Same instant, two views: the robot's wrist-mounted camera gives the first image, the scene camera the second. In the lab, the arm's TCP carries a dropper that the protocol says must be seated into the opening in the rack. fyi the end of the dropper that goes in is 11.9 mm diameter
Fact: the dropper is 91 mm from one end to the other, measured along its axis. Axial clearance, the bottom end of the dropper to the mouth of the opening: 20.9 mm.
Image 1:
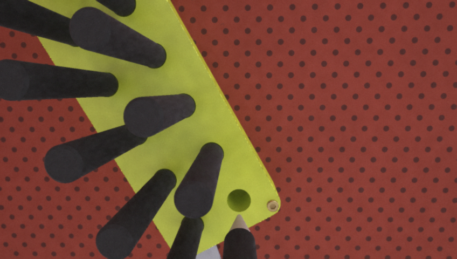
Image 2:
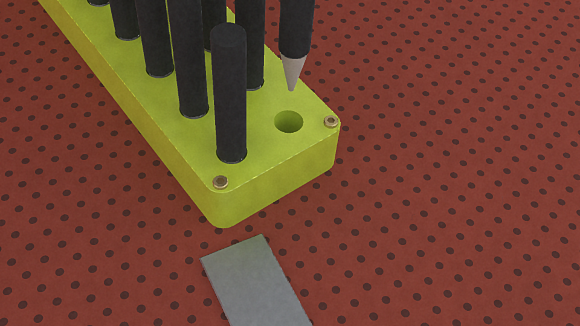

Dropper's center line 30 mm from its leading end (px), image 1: [239, 250]

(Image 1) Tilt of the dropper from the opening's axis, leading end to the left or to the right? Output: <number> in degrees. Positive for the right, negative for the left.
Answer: 0
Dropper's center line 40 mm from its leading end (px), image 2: [296, 16]
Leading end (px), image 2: [291, 89]
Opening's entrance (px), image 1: [238, 200]
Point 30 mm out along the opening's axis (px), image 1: [239, 225]
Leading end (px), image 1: [239, 216]
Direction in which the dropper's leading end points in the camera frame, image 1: [0.03, -0.14, 0.99]

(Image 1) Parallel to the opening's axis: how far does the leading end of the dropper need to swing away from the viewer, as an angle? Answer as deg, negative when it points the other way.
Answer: 0
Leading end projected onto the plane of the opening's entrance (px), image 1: [238, 200]
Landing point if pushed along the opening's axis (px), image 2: [288, 121]
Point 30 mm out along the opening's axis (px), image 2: [292, 74]
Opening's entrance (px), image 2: [288, 121]
